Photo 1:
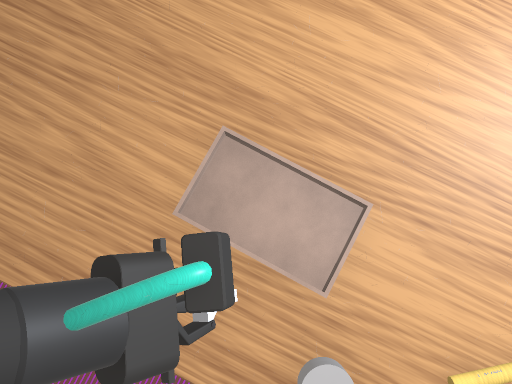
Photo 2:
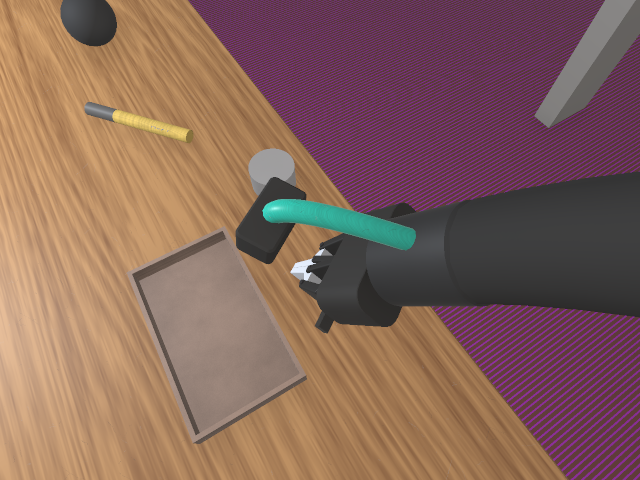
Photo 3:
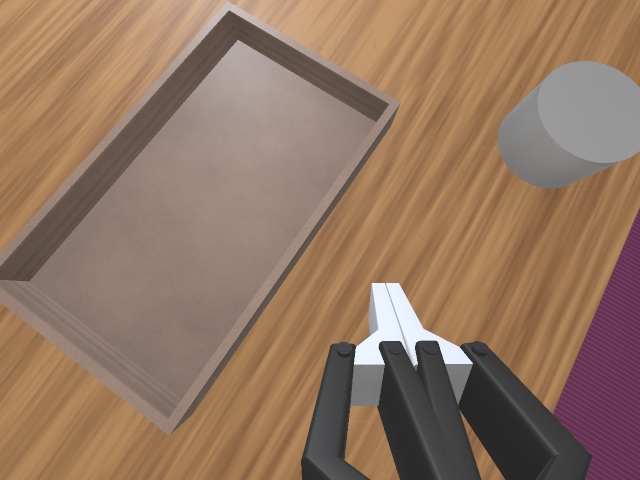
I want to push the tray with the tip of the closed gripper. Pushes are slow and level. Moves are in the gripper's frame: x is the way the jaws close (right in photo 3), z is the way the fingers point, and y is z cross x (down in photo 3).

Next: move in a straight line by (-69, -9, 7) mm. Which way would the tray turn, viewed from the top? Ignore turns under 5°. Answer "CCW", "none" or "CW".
CW

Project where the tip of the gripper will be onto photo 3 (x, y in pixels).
(220, 276)

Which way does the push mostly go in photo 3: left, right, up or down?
left

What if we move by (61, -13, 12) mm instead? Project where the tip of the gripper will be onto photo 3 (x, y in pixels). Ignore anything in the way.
(517, 260)

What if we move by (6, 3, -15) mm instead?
(404, 333)

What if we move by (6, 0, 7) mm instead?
(393, 291)
